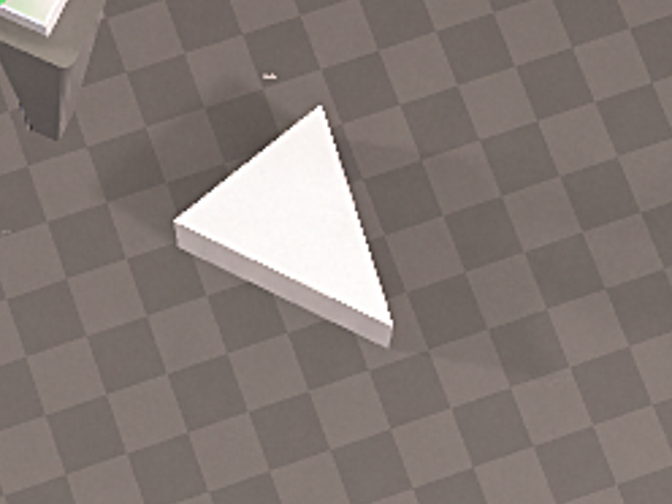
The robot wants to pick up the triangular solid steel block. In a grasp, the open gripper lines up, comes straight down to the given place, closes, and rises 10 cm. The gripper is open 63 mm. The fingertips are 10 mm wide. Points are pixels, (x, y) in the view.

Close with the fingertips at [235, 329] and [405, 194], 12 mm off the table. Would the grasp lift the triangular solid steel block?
Yes
